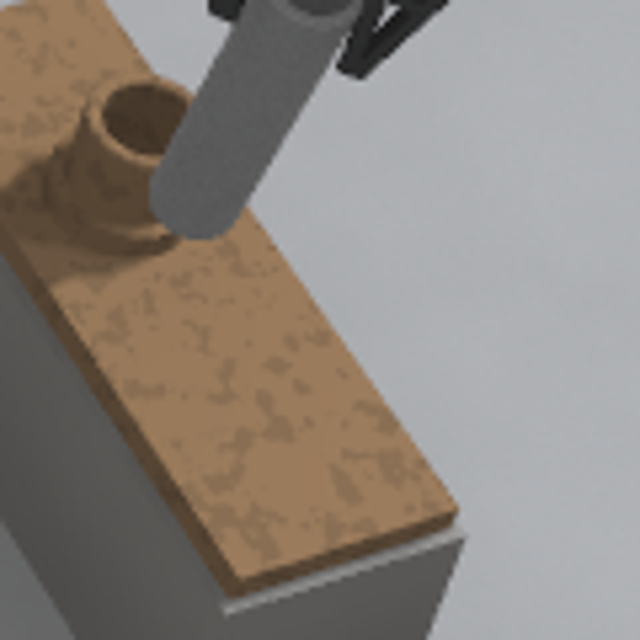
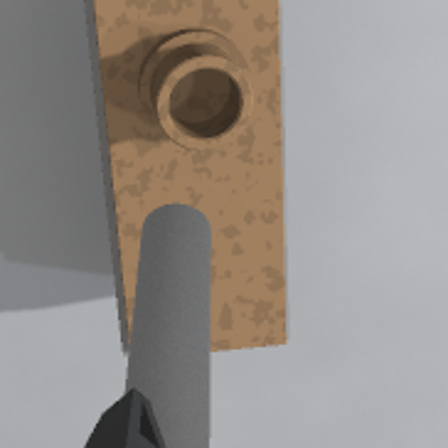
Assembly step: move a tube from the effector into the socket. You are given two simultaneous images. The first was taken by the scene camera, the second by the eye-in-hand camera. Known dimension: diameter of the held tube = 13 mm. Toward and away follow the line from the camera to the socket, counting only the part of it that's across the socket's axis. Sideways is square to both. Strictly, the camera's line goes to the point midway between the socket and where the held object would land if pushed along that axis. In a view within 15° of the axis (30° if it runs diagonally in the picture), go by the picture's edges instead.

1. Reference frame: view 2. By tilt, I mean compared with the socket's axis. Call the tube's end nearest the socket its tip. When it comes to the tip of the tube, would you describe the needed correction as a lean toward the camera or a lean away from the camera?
Away
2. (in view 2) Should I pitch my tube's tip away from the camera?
Yes.
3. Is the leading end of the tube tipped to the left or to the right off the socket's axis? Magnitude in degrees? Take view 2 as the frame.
Right, 13°
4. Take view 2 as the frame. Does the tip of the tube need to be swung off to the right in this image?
No.
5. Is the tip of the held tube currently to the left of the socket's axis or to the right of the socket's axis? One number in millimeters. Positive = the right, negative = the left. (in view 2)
-13.6
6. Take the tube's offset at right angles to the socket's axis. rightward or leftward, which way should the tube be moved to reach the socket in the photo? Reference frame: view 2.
rightward
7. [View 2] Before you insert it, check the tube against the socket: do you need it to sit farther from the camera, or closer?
Closer
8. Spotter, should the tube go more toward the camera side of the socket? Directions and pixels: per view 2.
Yes
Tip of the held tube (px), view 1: [195, 197]
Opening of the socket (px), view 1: [149, 118]
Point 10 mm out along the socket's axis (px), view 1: [167, 71]
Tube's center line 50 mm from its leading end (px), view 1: [286, 35]
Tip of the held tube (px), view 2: [176, 231]
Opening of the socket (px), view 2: [204, 105]
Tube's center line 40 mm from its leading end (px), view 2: [167, 385]
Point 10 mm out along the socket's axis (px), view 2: [212, 119]
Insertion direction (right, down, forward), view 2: [0.02, -0.42, 0.91]
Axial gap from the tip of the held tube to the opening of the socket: 9.6 mm
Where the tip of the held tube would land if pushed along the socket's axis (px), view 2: [170, 213]
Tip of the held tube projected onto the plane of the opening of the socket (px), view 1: [177, 241]
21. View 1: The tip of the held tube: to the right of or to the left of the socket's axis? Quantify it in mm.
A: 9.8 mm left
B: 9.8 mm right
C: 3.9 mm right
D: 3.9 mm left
B
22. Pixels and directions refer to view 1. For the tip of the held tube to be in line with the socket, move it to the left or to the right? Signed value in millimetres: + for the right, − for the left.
-9.8
